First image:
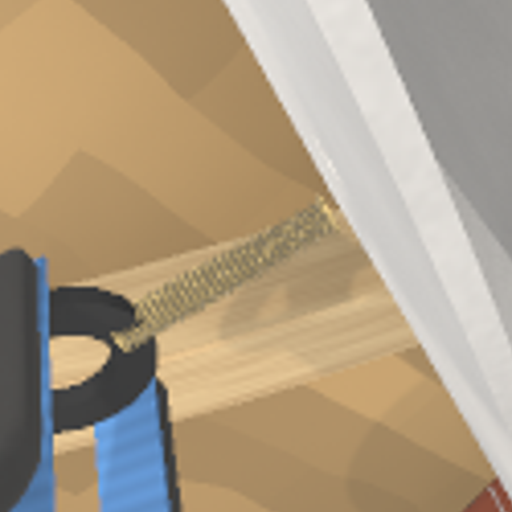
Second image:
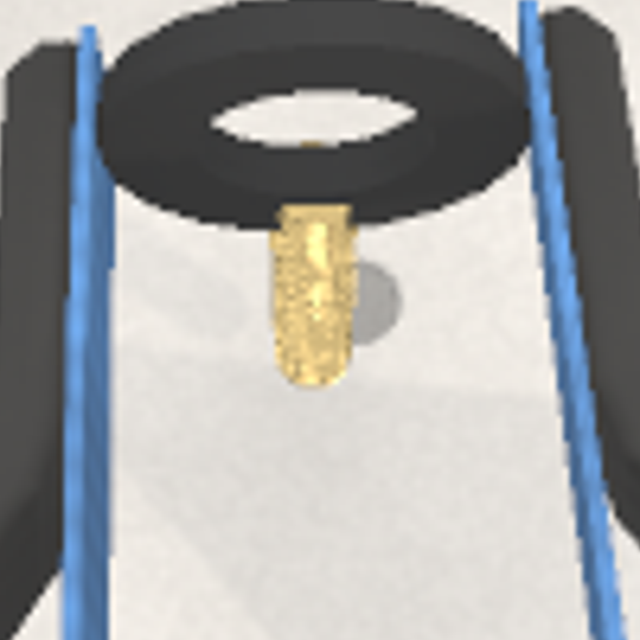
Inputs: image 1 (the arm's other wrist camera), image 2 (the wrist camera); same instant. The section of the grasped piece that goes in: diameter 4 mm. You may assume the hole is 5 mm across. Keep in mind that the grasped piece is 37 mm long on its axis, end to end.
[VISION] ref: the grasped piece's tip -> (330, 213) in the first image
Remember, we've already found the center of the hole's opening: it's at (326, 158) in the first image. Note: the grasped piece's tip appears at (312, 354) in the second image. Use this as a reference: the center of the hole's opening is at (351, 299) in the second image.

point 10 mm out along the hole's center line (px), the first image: (230, 214)
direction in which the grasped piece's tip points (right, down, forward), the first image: [0.86, -0.50, -0.04]
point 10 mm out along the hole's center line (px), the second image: (352, 222)
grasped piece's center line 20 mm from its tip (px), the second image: (313, 199)
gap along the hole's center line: 2 mm
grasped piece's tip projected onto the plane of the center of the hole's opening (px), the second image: (313, 369)
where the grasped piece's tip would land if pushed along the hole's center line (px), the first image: (351, 201)

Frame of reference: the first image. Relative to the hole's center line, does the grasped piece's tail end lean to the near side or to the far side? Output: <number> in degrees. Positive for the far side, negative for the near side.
-1

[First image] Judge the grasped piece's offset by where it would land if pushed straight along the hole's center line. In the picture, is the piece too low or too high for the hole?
It's too low in the picture.

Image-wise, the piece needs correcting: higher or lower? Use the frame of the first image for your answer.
Higher

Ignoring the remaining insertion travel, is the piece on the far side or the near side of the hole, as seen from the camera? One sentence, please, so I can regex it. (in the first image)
It is on the near side.

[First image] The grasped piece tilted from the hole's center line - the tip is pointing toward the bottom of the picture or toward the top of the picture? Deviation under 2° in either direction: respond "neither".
neither

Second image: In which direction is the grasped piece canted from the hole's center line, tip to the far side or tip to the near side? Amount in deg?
1° to the far side

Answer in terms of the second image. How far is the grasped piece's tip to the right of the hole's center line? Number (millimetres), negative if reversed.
-2

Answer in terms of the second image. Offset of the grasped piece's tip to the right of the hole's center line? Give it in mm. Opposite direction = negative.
-2
